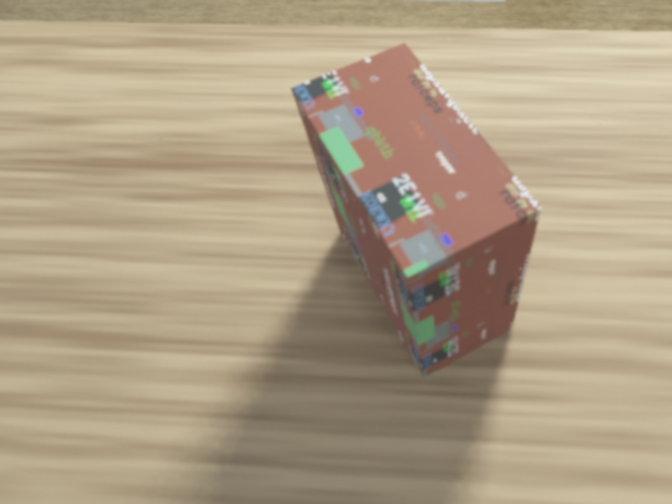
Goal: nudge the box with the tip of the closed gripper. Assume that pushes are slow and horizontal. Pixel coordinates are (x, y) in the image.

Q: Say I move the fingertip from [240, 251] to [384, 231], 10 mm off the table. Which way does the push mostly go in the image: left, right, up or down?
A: right

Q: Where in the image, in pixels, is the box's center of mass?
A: [415, 223]

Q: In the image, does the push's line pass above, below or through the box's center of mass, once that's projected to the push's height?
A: Above it

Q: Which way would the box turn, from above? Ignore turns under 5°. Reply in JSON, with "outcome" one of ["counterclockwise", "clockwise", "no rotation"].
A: {"outcome": "clockwise"}
